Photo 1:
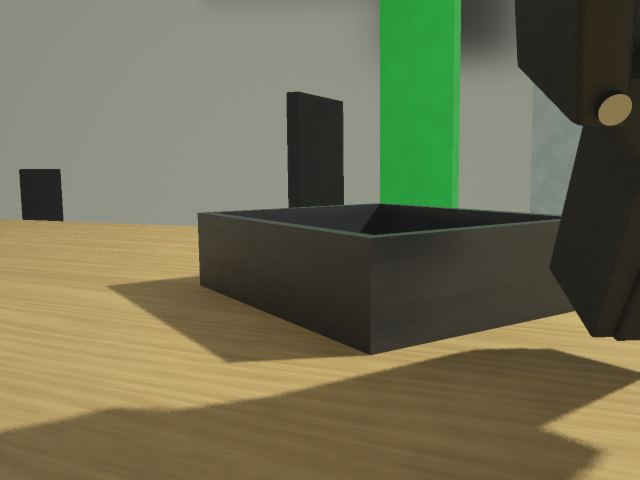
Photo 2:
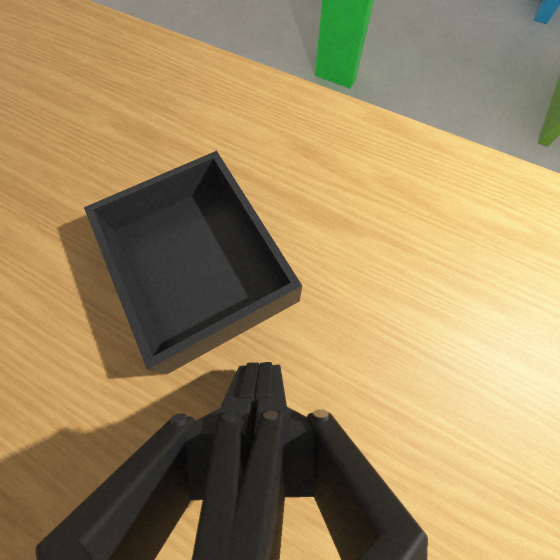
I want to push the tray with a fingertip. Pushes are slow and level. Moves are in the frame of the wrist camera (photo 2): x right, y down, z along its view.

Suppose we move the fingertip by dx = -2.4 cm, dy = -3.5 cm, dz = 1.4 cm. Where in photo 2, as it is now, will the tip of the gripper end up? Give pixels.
[215, 306]

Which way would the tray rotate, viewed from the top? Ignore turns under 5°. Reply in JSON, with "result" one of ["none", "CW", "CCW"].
{"result": "none"}

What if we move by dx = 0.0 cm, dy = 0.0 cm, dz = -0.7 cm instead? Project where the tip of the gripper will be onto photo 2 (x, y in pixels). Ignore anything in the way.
[259, 392]

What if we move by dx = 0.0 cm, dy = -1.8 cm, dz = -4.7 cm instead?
[250, 383]
